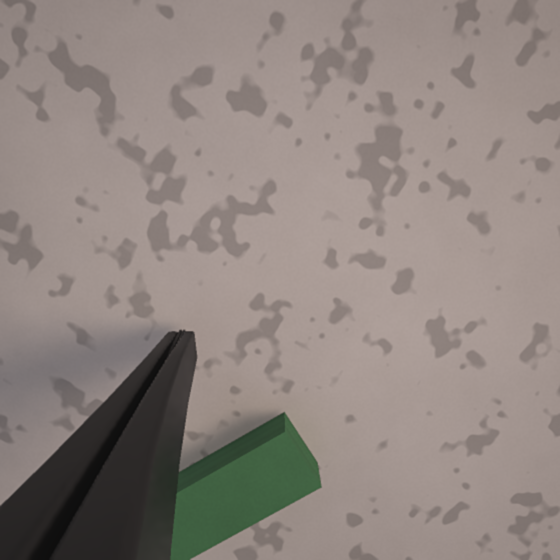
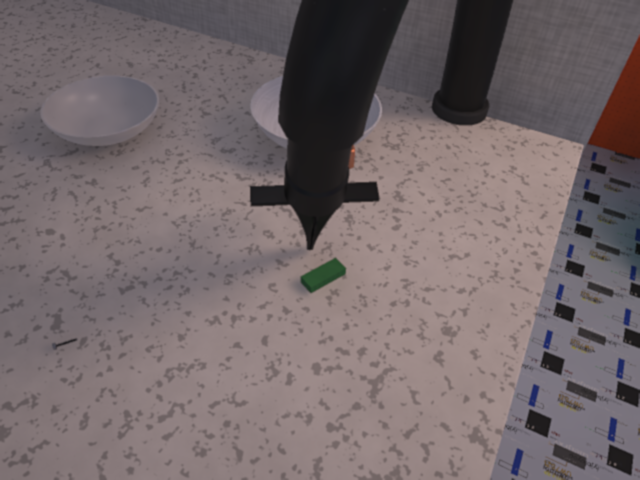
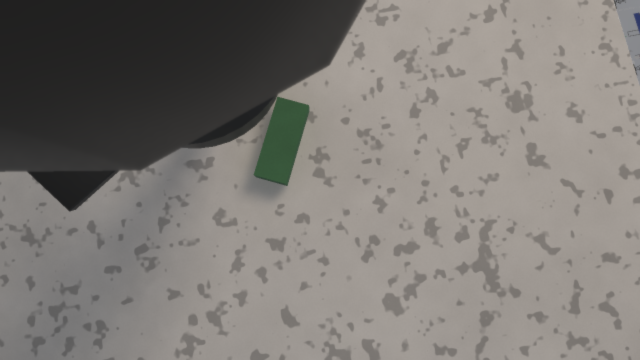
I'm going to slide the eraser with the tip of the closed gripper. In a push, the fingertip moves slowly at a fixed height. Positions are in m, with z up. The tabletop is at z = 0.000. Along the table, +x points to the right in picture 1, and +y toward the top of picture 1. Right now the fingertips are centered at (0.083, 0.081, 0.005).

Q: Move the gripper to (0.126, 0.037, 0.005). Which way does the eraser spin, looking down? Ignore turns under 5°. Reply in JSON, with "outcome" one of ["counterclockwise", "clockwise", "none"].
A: {"outcome": "clockwise"}

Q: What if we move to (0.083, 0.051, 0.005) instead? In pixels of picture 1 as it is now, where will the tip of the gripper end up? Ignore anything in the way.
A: (188, 438)

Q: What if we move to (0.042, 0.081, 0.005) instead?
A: (42, 342)
